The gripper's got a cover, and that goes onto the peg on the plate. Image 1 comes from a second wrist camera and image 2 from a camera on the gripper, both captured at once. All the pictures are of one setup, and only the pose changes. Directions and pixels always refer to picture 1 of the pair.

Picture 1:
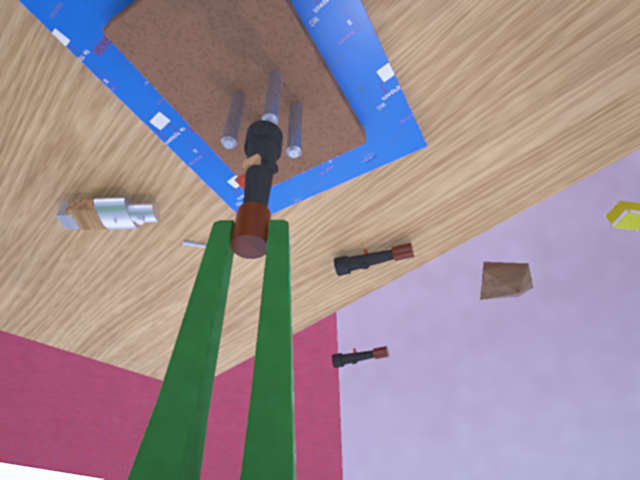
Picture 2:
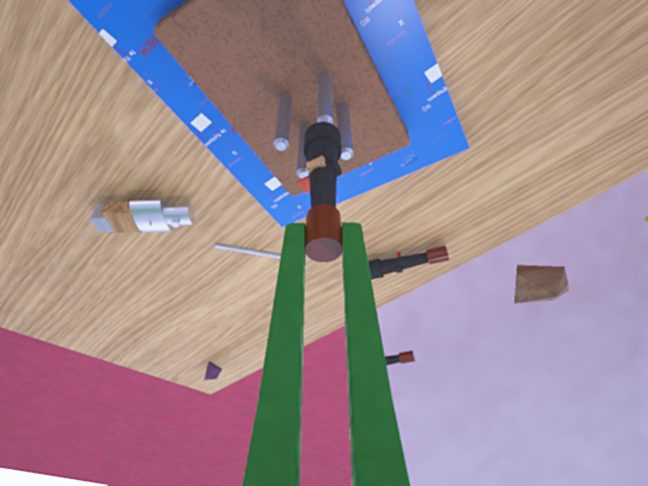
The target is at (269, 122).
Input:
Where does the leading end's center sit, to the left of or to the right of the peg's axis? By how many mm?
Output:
1.3 mm left
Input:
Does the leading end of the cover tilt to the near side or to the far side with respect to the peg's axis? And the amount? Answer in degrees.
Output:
0°
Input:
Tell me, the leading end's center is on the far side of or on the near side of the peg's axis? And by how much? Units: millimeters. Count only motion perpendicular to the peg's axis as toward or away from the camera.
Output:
0.6 mm to the near side

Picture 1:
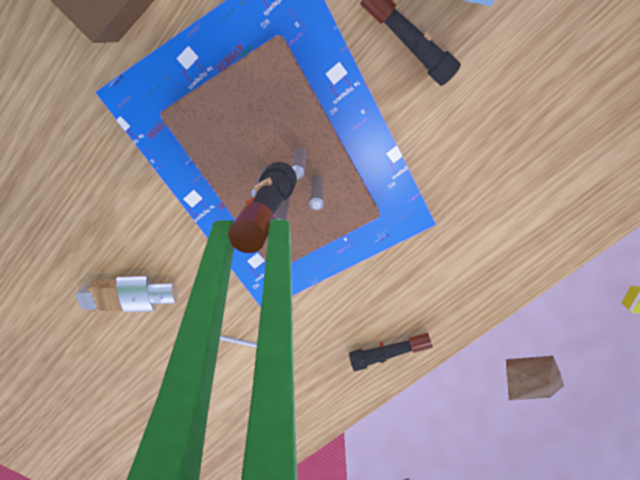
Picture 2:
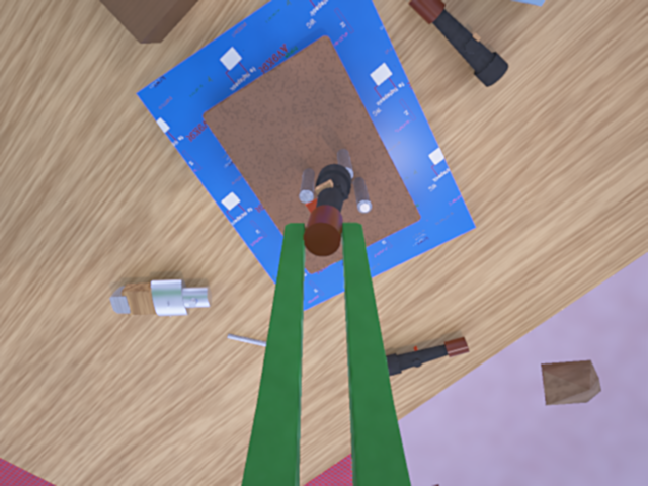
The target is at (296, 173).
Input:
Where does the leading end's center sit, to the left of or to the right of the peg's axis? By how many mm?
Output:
7.2 mm left
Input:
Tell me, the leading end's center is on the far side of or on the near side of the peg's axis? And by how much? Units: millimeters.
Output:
2.3 mm to the near side
